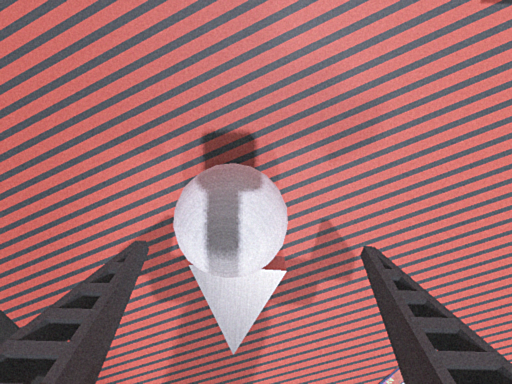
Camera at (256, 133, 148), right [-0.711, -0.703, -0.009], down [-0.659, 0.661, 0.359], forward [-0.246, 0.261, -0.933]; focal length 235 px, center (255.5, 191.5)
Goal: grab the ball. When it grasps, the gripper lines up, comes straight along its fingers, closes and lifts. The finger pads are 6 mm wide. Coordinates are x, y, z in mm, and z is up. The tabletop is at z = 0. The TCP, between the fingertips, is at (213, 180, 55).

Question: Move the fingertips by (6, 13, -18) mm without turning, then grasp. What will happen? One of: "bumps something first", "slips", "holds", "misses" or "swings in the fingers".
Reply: holds
